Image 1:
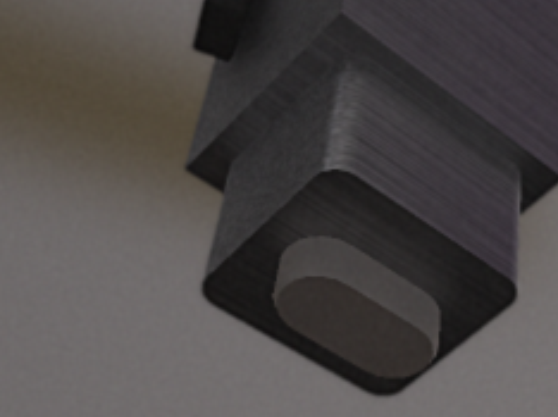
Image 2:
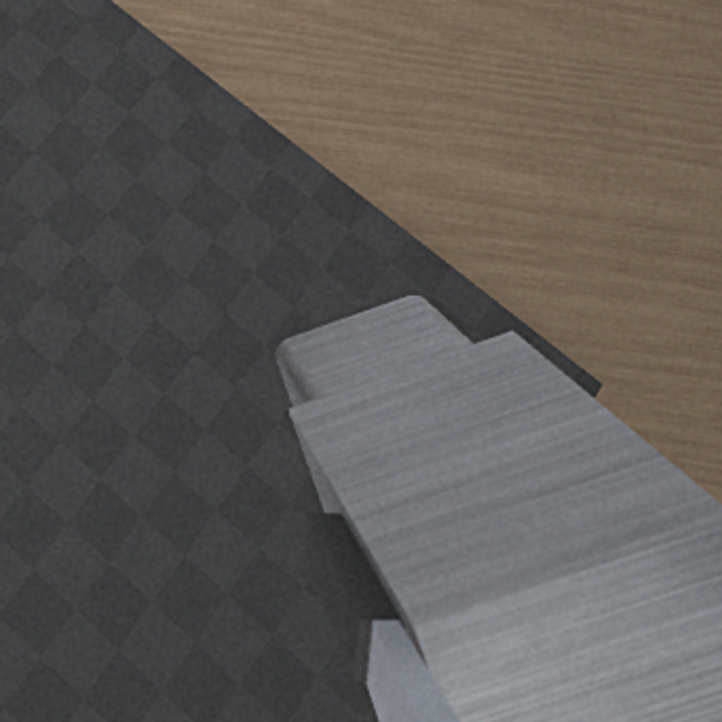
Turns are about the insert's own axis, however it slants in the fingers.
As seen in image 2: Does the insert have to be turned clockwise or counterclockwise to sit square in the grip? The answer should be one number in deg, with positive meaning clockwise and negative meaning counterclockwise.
22

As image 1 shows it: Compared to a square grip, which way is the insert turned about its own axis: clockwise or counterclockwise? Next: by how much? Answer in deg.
Clockwise, 22°

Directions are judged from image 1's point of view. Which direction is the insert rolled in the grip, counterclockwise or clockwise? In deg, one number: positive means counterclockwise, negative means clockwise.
-22
